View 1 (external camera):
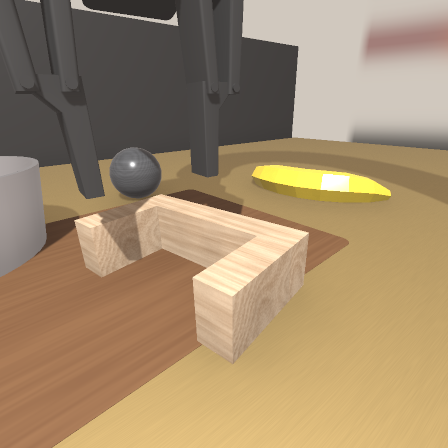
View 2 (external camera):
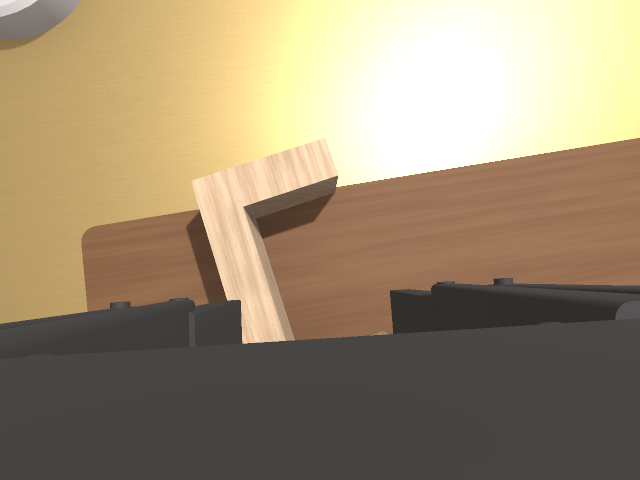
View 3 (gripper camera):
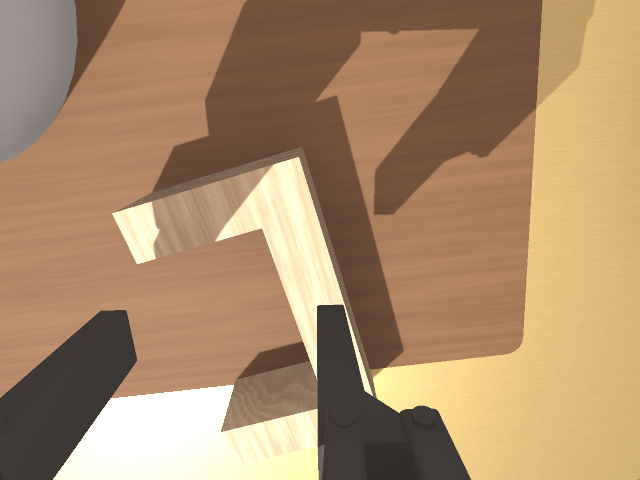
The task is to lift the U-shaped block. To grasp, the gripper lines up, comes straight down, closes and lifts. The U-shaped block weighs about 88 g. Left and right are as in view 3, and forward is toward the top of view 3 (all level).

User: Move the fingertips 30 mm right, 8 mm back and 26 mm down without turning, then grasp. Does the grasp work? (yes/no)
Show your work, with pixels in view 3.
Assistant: Open fingertips: (243, 315) and (394, 312)
Their height above the table: 31 mm
Way in: clear.
The fingers overlap it by 3 mm from their tips.
Width at the pads: 24 mm
Once gripped, the pads press on it head-on.
Weight: about 88 g
Center of mass: (288, 307), 15 mm horizontally from the middle of where it's gripped
The pads can hold that.
Answer: yes
